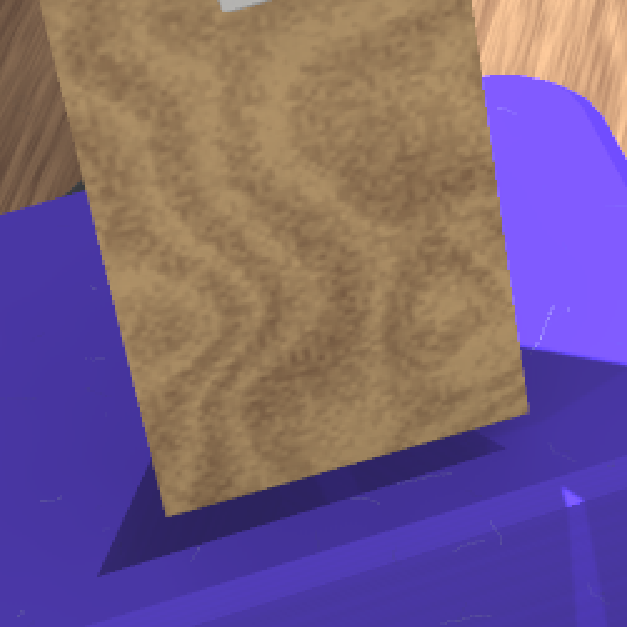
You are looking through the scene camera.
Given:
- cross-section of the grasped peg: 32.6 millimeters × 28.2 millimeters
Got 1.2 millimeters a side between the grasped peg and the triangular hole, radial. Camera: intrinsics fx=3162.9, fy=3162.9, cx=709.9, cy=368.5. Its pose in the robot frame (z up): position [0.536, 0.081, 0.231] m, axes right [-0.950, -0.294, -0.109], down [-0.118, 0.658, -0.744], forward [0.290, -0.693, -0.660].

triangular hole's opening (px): (276, 436)
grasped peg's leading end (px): (324, 406)
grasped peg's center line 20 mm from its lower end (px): (289, 229)
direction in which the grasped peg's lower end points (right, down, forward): [0.07, 0.76, 0.65]
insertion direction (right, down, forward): [0.11, 0.74, 0.66]
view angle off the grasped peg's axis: 49.7°
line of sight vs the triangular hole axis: 49.1°
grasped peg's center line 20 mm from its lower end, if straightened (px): (279, 232)
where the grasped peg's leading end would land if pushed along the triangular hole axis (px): (327, 420)

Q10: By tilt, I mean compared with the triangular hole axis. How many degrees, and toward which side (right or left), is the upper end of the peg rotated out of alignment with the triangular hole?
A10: 2.6° to the right

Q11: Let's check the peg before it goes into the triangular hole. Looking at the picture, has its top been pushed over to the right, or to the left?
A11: Right

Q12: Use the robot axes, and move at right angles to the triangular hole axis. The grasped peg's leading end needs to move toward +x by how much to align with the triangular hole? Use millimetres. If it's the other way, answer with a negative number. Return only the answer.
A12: 3.8

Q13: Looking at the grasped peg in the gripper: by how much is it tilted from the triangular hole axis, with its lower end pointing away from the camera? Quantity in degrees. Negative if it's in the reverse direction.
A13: -0.2

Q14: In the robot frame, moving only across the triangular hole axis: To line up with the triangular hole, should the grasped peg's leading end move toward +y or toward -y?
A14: +y

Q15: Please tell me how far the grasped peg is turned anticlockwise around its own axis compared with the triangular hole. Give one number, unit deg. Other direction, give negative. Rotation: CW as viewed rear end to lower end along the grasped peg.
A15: 1.0

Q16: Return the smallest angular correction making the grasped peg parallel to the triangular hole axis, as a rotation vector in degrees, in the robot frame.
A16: [-2, 2, 0]

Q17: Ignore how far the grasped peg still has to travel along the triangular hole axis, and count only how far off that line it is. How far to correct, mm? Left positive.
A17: 4.7 mm

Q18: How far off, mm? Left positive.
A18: -4.7 mm

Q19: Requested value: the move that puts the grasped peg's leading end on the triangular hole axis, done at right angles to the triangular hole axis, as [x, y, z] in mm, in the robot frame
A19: [3.8, 2.8, 0.0]
